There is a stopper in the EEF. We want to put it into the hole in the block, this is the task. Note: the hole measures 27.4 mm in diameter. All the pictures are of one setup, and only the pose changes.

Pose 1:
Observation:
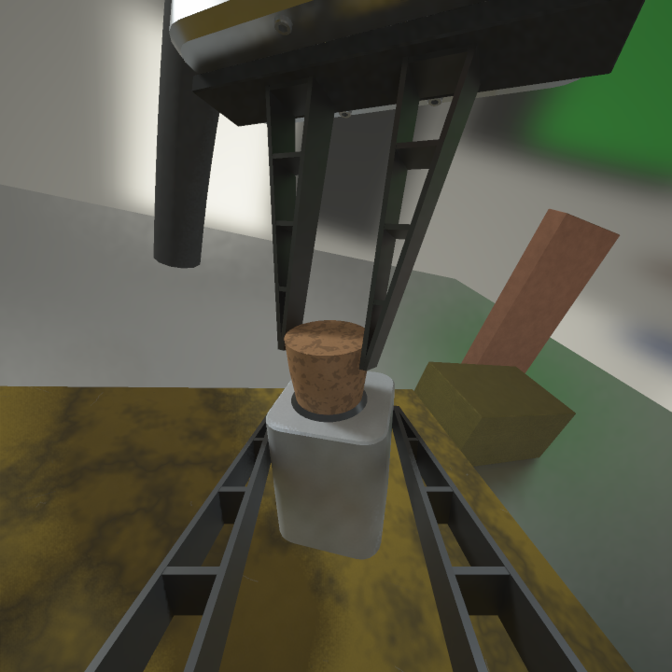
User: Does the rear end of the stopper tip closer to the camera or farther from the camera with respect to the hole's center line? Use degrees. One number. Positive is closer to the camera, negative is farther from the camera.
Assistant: 0

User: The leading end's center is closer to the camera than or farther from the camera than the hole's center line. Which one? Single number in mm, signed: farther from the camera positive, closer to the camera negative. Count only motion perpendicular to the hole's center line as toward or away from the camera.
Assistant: 0.0

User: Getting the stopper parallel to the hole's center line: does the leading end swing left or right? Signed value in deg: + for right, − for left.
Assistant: 0

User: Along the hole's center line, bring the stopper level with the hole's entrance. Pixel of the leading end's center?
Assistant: (329, 397)

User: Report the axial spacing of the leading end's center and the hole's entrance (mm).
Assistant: 1.5 mm

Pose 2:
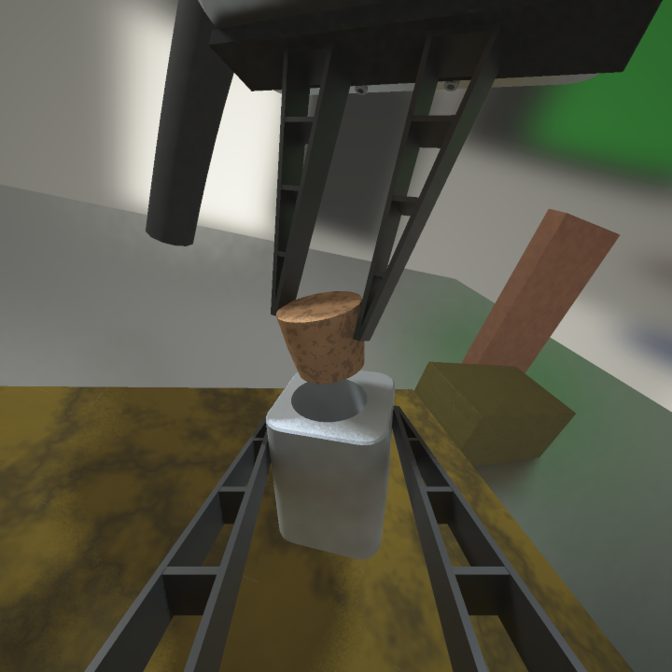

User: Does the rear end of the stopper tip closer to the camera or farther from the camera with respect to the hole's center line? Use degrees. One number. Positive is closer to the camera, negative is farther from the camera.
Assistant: 0

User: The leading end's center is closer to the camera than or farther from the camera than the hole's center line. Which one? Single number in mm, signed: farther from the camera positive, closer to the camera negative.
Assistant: 3.3

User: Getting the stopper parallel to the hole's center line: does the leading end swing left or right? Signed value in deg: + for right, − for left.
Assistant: -9

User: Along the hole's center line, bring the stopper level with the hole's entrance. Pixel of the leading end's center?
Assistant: (332, 392)

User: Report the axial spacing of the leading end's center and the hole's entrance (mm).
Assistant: 11.3 mm

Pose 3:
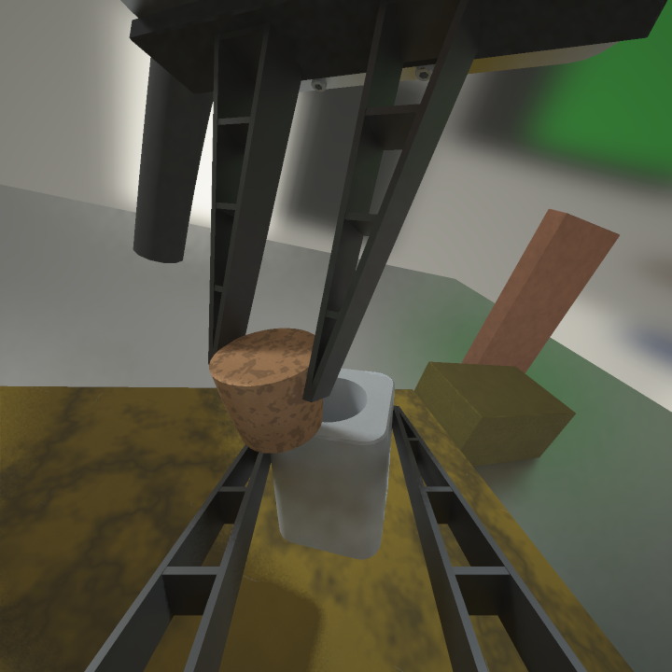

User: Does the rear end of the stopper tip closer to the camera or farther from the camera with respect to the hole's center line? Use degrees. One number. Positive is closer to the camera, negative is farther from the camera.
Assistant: 3

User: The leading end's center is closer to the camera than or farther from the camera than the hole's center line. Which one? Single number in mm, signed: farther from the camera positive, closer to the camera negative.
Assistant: -20.2

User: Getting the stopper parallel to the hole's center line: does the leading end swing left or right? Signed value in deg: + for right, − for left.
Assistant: -5

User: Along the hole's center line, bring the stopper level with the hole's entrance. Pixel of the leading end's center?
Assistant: (283, 440)

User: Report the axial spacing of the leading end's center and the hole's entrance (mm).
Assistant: 7.3 mm

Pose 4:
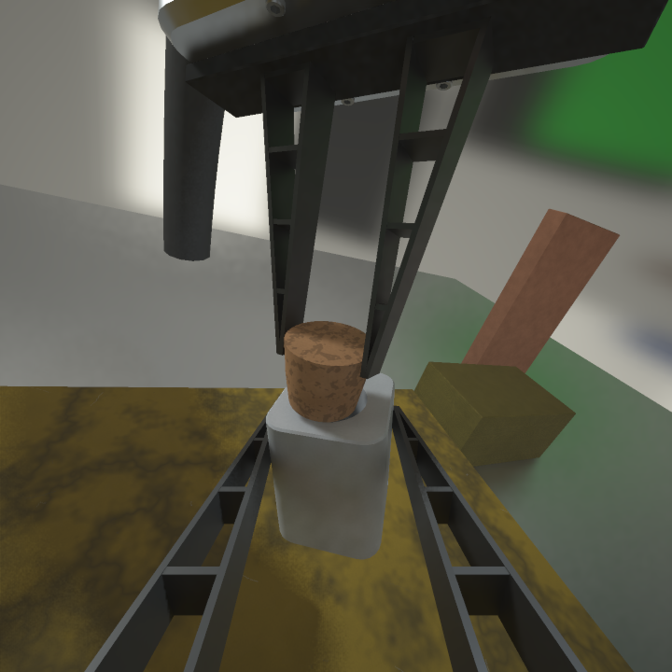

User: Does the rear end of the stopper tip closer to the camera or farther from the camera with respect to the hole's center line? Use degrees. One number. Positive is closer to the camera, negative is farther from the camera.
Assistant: 4

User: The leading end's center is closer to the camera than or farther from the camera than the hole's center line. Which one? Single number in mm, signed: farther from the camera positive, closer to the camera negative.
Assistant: -3.4

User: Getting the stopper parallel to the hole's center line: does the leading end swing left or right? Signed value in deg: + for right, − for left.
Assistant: 7

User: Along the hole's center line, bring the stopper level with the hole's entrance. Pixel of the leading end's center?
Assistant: (323, 403)

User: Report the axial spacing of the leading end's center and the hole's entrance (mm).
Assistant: 2.2 mm

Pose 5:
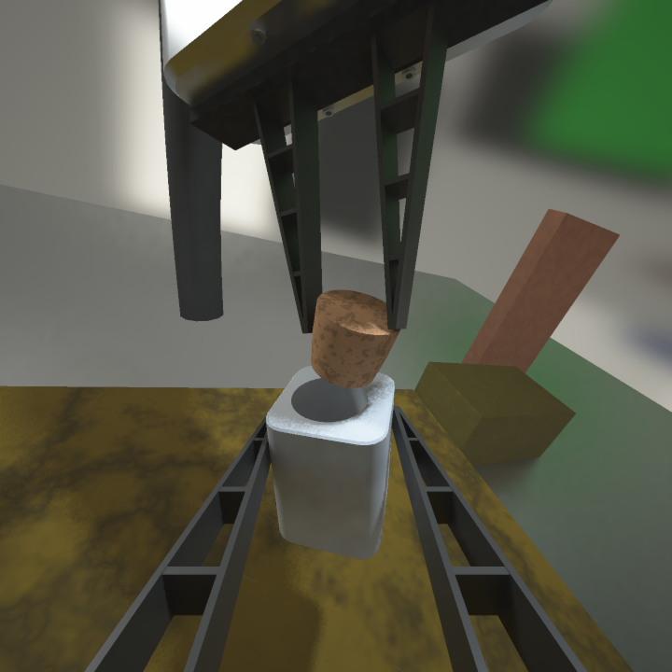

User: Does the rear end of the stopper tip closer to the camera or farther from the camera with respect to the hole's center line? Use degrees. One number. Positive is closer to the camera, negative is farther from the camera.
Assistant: 8

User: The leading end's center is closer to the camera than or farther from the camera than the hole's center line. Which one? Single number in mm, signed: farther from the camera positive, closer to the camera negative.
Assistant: 3.8

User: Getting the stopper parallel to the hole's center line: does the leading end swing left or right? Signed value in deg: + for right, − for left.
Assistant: 14

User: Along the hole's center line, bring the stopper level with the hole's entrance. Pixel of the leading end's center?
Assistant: (343, 391)

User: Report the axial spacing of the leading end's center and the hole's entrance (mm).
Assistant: 11.0 mm
